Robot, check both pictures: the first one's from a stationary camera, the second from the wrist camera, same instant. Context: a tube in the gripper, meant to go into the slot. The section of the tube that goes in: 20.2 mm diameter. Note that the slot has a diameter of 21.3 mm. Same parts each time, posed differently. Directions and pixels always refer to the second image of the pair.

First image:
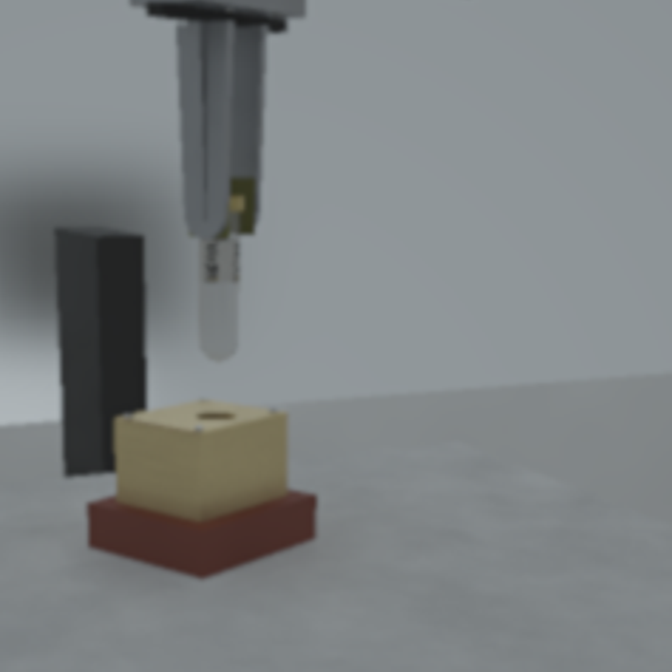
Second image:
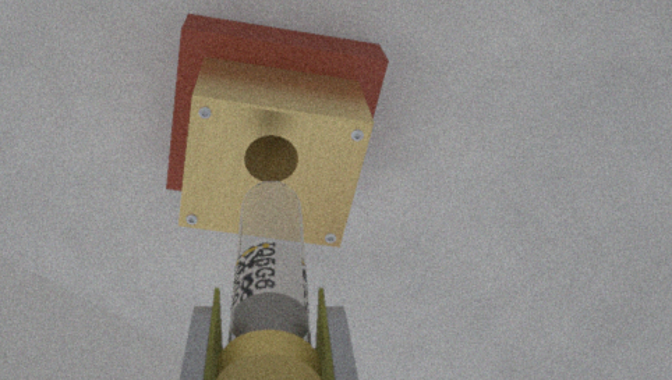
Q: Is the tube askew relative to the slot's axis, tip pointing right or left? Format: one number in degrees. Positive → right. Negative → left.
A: 1
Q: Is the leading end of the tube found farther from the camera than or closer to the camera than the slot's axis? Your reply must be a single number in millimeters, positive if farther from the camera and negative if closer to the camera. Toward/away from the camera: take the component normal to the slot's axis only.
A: -2
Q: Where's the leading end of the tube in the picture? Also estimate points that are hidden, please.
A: (271,195)
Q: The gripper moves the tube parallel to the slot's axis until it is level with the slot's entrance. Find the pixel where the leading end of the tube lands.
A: (271,155)
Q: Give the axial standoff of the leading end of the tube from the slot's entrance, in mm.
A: 29

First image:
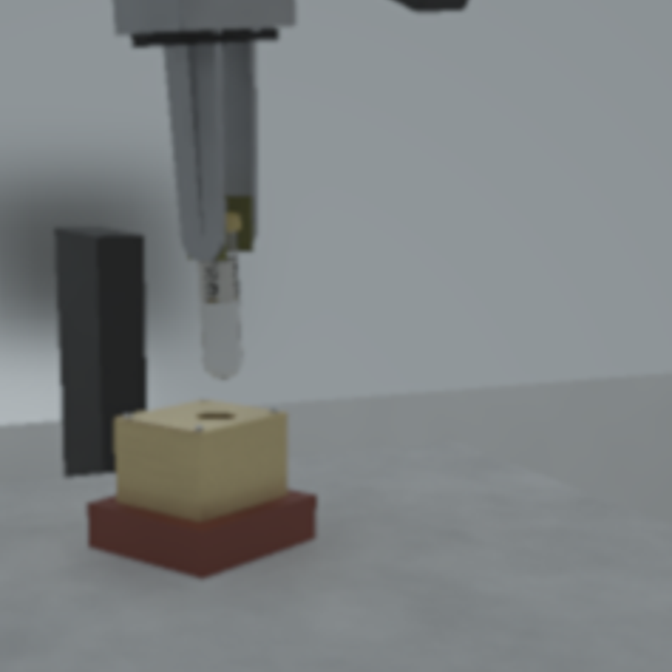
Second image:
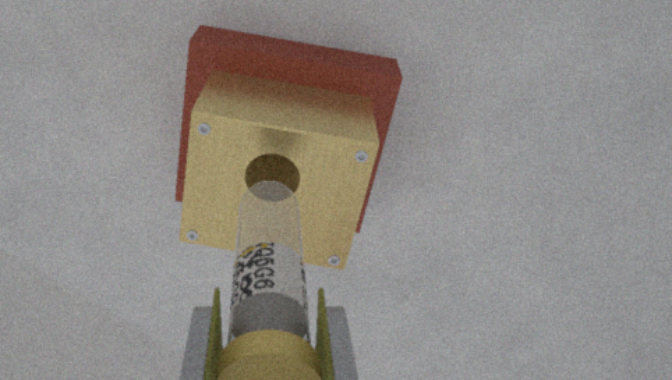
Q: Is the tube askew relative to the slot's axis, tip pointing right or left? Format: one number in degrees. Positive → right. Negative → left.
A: -5
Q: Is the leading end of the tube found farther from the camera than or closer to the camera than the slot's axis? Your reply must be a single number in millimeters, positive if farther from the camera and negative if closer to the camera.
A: -5
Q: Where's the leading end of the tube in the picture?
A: (269,195)
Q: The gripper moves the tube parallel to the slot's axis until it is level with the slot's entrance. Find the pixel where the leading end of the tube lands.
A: (273,166)
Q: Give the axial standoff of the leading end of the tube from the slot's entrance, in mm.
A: 20

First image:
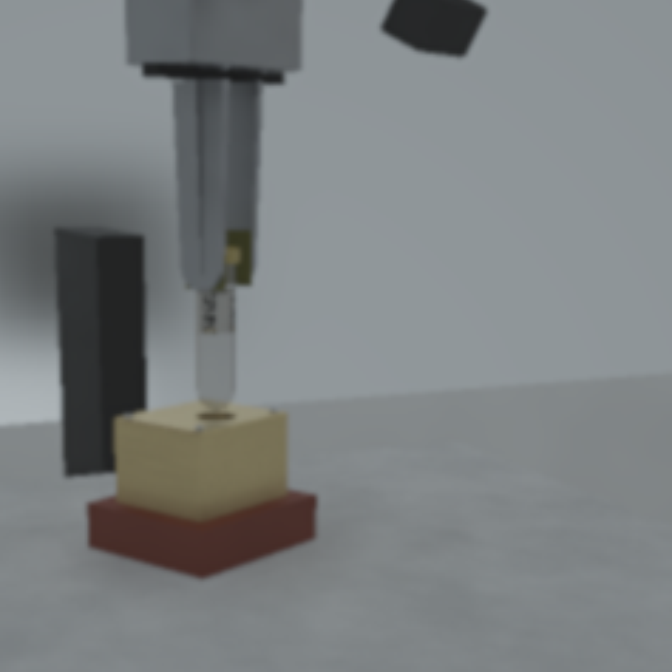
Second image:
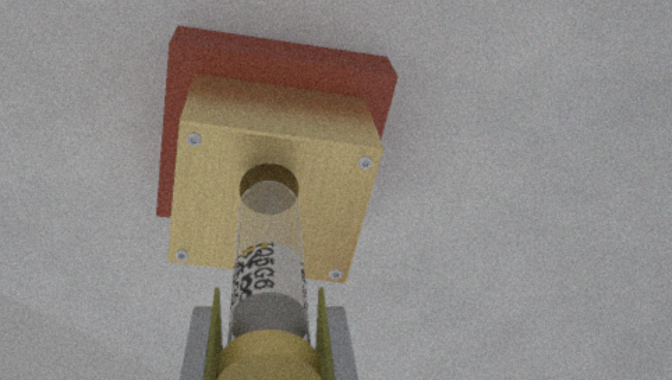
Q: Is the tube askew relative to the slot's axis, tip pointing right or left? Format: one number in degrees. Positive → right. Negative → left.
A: 0
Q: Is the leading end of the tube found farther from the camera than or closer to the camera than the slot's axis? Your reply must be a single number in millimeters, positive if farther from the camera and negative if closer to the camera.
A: 0
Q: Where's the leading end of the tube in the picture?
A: (269,195)
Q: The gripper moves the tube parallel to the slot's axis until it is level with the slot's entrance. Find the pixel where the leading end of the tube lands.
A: (269,189)
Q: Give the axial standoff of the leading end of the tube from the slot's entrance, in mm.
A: 4

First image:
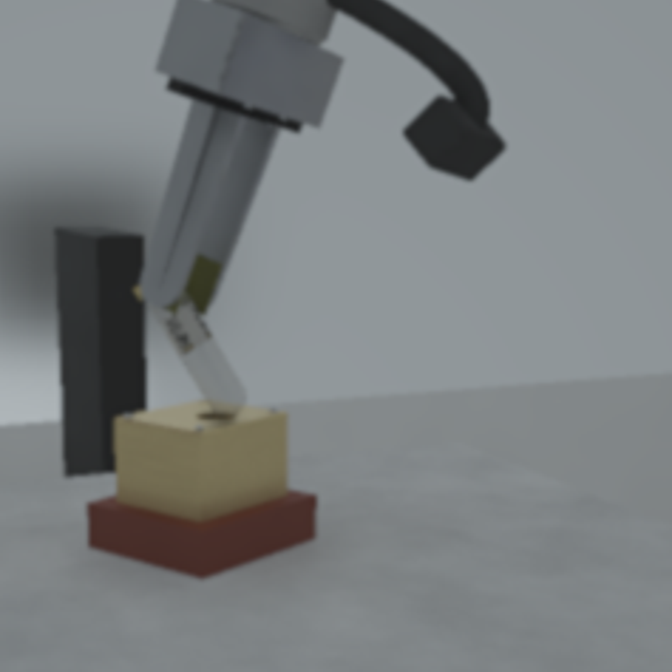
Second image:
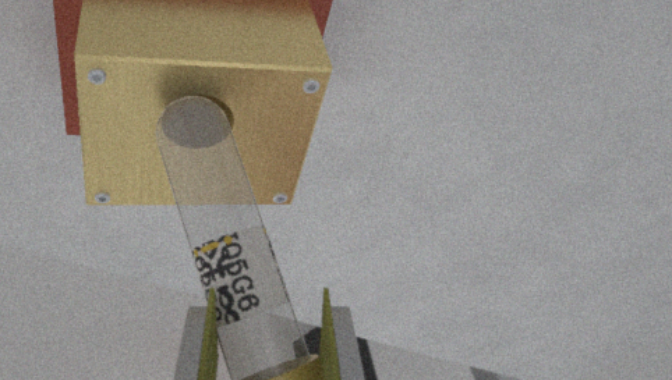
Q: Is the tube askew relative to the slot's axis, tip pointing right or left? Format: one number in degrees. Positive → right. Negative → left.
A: -13
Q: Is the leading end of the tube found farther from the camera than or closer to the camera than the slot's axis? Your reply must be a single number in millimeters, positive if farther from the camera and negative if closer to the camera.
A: -10
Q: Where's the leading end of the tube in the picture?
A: (182,100)
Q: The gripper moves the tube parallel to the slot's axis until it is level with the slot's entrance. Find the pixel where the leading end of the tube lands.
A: (182,96)
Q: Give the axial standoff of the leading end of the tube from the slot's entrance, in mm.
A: 2

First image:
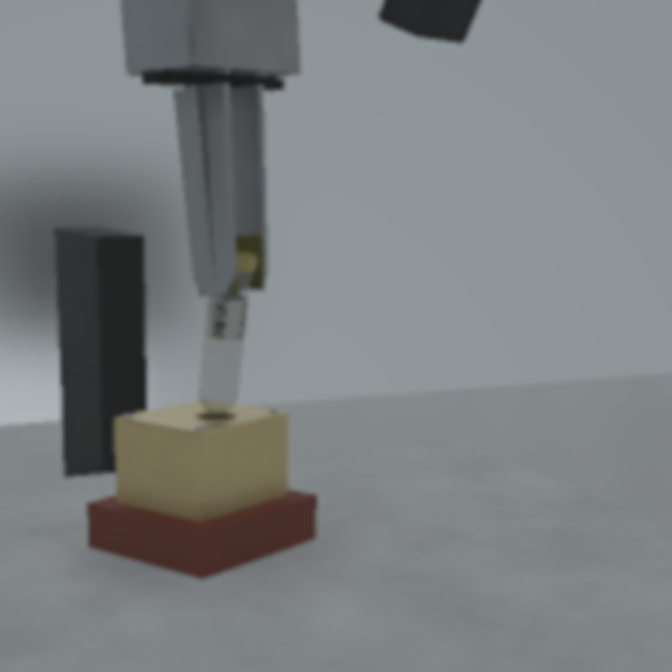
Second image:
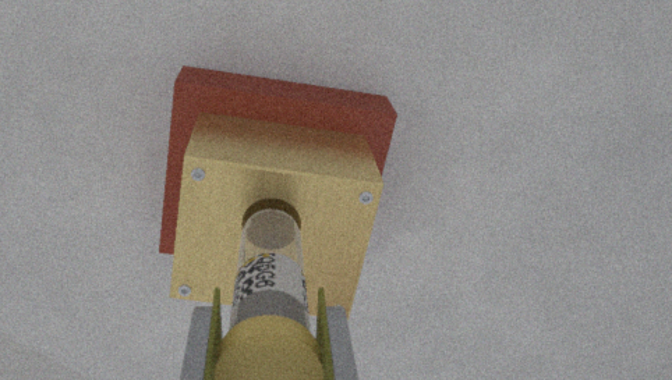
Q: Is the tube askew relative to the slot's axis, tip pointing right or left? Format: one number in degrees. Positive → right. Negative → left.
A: 0
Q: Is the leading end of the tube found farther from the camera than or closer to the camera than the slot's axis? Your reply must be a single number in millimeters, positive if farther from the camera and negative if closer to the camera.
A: 0
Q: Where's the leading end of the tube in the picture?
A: (271,226)
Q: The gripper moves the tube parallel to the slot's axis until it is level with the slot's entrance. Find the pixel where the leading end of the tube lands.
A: (271,224)
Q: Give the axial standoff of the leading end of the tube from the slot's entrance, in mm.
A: 2

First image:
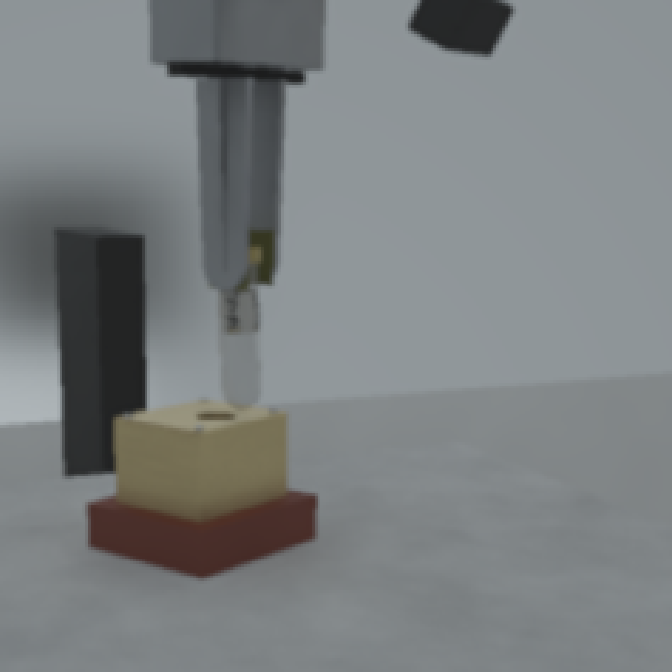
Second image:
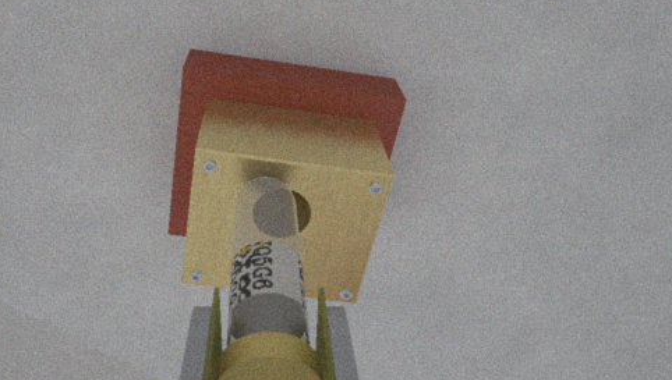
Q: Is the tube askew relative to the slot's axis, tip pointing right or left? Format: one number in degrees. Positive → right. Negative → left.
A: -1
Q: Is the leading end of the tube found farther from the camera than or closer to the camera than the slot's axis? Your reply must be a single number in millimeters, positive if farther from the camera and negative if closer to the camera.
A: -12
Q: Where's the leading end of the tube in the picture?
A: (265,191)
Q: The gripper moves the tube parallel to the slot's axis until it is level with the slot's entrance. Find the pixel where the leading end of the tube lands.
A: (265,185)
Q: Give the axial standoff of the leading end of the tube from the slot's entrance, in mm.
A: 4
